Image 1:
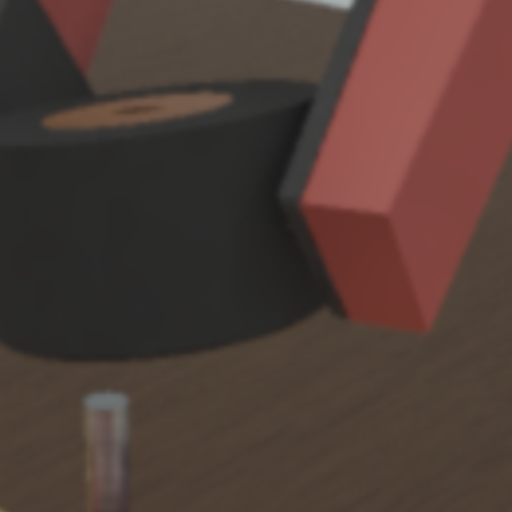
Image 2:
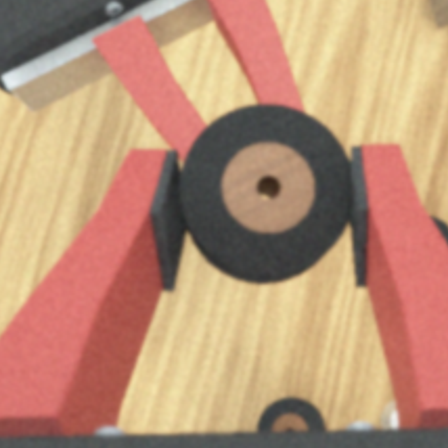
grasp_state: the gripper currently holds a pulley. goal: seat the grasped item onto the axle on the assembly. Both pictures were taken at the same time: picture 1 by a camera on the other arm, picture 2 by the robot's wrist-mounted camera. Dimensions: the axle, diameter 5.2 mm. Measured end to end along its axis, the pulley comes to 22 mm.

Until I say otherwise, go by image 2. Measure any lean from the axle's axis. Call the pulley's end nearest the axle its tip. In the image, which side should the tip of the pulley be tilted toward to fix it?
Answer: Right
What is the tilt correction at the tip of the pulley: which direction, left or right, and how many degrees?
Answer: Right, 7°
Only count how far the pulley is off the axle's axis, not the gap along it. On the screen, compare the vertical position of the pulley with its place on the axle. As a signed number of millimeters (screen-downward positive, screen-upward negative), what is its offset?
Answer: +4.0 mm
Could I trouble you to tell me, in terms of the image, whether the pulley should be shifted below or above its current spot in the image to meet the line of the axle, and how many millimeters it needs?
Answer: Above, 4.0 mm
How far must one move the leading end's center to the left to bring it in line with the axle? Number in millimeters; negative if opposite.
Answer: -5.7
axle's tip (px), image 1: [106, 400]
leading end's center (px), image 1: [163, 310]
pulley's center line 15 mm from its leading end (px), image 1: [145, 175]
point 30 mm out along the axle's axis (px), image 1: [96, 137]
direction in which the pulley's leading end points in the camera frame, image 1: [0.12, 0.89, 0.44]
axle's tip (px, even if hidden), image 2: [287, 199]
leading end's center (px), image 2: [263, 206]
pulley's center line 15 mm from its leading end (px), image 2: [266, 193]
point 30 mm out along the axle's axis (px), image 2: [281, 173]
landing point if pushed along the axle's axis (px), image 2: [265, 214]
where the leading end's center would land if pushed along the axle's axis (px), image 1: [164, 398]
